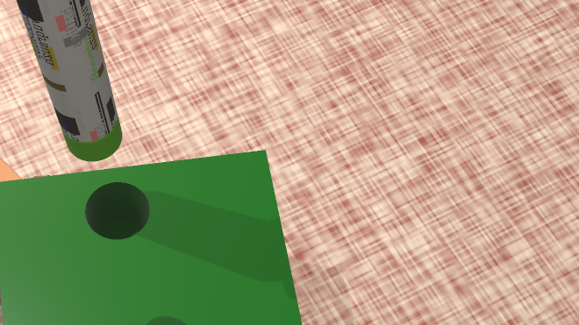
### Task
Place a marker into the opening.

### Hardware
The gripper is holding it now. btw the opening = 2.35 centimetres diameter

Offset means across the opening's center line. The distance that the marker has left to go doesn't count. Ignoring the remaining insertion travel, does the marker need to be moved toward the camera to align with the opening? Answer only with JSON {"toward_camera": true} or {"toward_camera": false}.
{"toward_camera": true}
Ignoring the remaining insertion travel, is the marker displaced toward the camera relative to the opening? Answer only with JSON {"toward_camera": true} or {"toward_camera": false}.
{"toward_camera": false}
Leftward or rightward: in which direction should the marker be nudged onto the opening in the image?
Rightward
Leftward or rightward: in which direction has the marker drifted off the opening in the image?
Leftward
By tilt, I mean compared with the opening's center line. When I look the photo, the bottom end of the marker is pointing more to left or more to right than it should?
right
